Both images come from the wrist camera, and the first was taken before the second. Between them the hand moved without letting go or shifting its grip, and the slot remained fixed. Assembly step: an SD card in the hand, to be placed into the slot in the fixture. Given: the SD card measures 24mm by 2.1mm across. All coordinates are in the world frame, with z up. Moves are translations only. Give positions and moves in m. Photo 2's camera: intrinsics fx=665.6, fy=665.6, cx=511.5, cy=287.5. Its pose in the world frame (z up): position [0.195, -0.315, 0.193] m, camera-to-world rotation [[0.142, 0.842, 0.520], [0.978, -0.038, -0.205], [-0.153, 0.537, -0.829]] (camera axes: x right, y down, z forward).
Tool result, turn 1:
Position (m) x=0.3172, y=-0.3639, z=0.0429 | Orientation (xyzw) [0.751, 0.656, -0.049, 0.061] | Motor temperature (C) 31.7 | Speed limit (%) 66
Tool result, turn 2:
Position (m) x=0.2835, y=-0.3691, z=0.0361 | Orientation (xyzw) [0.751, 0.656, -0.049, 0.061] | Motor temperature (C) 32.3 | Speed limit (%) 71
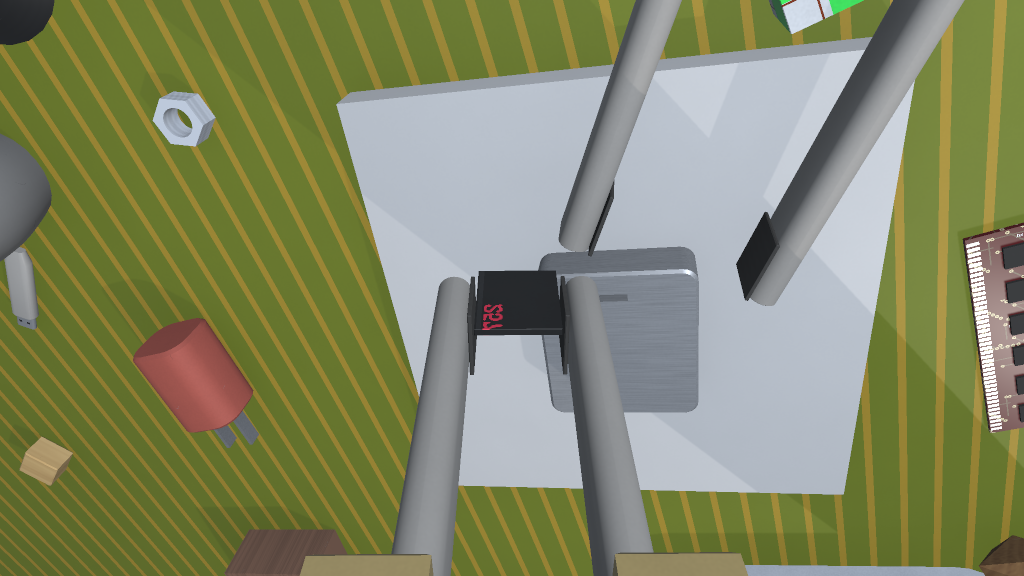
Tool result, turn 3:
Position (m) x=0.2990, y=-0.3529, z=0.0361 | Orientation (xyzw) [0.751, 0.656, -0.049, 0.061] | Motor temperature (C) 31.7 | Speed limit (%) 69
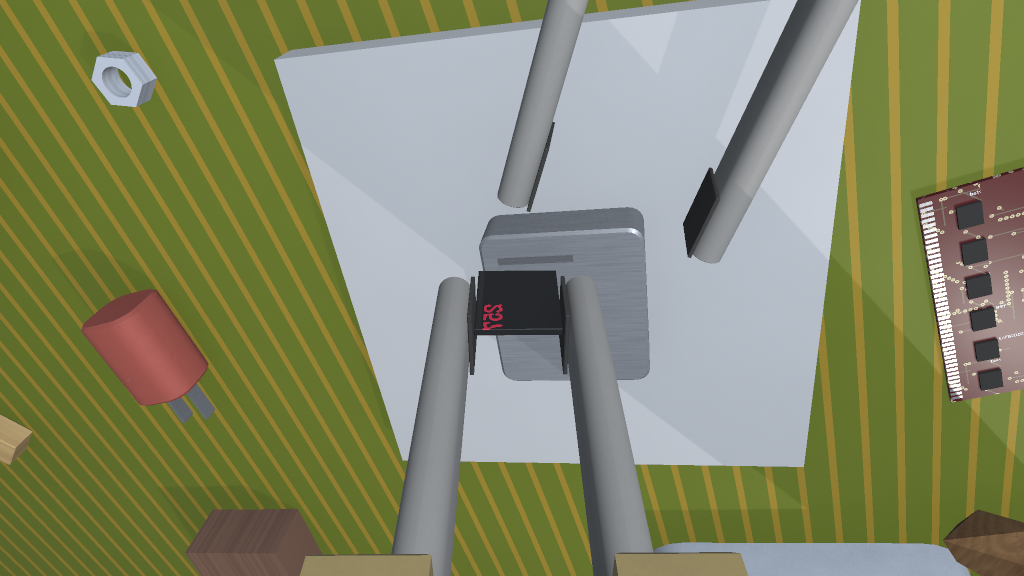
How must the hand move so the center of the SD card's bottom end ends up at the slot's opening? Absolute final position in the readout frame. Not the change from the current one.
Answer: x=0.2990, y=-0.3483, z=0.0285
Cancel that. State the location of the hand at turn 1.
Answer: x=0.3172, y=-0.3639, z=0.0429
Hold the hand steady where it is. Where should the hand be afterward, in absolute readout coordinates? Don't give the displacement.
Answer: x=0.2990, y=-0.3529, z=0.0361
